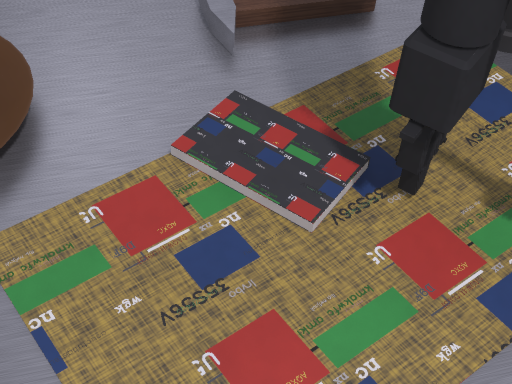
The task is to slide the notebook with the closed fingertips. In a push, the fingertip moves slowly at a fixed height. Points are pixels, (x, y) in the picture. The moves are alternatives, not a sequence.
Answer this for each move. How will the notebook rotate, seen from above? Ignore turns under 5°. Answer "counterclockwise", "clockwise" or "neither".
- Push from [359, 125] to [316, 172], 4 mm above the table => clockwise
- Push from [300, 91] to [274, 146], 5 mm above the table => neither
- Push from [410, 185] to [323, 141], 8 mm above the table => counterclockwise
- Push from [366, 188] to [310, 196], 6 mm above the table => clockwise
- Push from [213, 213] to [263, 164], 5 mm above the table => neither
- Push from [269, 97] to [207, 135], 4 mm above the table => counterclockwise
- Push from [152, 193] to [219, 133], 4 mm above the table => clockwise
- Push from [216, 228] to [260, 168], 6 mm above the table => neither
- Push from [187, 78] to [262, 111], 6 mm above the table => clockwise
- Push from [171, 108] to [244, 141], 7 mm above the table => neither
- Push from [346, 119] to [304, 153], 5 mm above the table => clockwise
